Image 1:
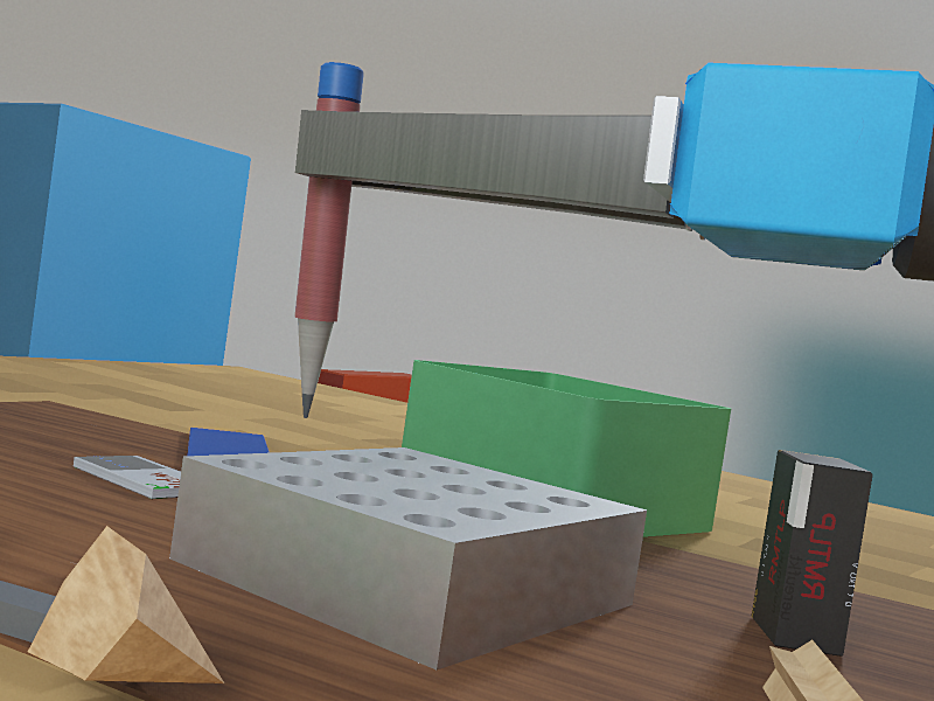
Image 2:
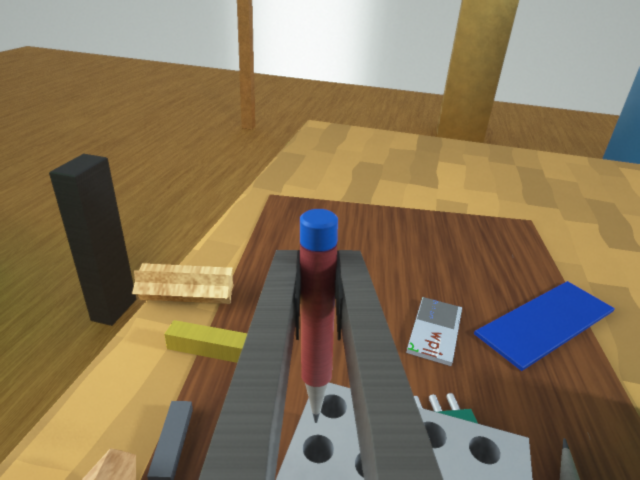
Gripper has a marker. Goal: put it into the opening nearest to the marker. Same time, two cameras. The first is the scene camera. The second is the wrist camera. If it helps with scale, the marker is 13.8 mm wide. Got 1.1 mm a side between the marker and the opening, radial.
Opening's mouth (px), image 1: x=300, y=481
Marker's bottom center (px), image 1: x=305, y=417
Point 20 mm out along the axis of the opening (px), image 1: x=308, y=421
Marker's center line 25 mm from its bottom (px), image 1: x=313, y=342
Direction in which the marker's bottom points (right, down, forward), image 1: [-0.12, 0.99, 0.07]
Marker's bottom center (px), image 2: x=316, y=421
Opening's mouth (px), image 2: x=318, y=448
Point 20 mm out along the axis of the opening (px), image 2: x=320, y=423
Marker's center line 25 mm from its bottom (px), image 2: x=316, y=386
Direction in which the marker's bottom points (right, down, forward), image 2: [-0.01, 0.85, 0.52]
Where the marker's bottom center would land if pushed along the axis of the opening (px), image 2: x=314, y=448
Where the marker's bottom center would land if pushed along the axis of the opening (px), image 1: x=296, y=481
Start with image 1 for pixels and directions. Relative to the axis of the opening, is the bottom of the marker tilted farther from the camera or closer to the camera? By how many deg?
2° farther
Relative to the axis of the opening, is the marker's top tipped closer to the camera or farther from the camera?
Closer
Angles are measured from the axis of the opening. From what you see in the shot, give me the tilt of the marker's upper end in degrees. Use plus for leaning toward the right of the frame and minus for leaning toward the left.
-2°
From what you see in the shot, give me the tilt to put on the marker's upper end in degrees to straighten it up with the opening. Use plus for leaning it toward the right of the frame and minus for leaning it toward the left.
2°
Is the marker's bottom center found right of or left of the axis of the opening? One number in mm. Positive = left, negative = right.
1
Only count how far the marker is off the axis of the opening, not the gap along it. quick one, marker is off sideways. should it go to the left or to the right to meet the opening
to the right
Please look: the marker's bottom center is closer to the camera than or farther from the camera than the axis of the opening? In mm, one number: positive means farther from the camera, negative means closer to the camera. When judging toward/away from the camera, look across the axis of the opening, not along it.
-2
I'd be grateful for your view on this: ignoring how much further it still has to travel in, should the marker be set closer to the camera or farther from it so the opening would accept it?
farther
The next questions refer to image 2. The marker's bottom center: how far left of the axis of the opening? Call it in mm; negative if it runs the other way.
2
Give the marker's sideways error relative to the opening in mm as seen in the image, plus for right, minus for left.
-2 mm
